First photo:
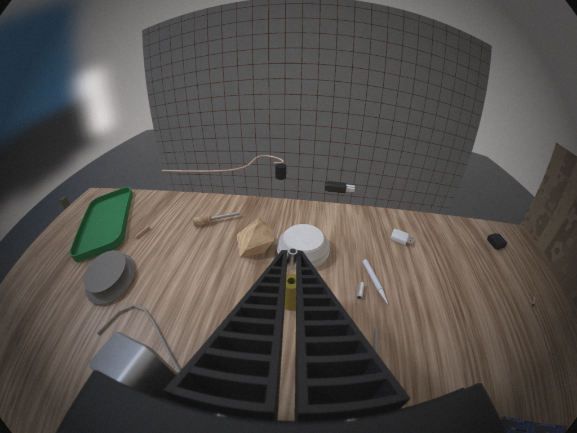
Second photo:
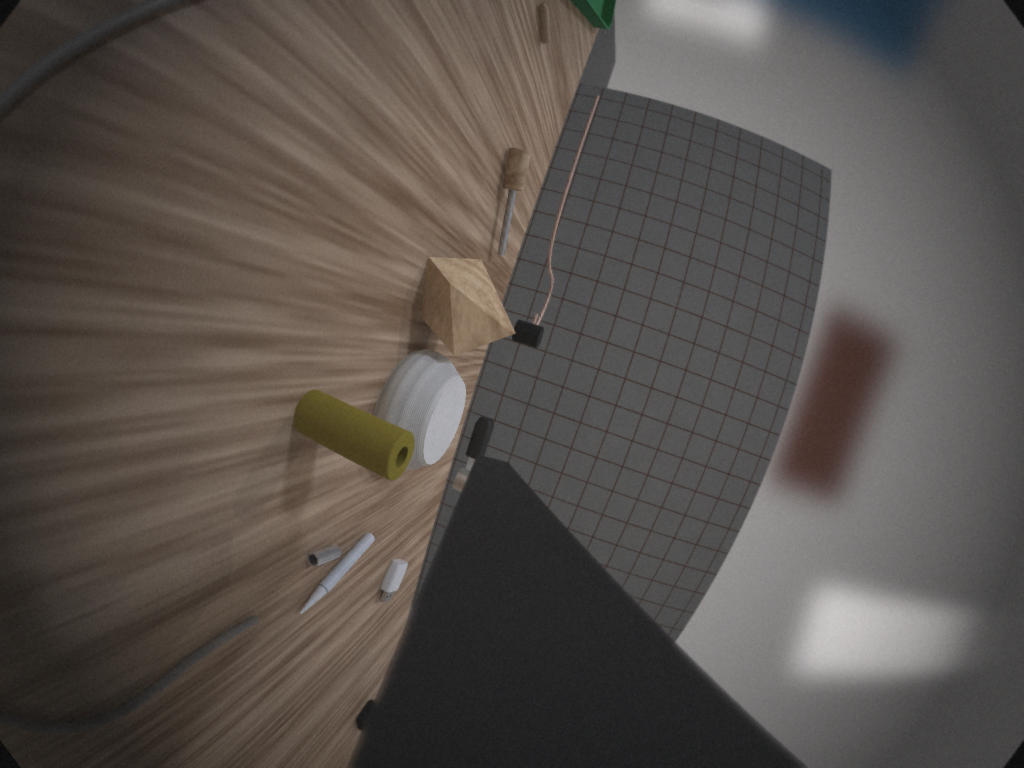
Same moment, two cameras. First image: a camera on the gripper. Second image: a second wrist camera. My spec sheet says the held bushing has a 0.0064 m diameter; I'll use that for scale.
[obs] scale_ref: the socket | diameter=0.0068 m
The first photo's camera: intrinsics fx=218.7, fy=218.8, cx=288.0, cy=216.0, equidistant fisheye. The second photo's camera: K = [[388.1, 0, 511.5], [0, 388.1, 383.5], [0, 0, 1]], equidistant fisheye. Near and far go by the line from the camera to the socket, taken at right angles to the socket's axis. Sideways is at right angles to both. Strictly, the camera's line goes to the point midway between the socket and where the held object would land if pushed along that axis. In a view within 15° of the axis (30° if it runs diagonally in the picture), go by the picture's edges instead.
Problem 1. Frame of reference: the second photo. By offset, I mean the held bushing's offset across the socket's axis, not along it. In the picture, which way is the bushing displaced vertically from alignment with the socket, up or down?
Up

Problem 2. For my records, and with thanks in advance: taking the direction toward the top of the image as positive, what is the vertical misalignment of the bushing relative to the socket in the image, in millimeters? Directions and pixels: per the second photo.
+1.0 mm
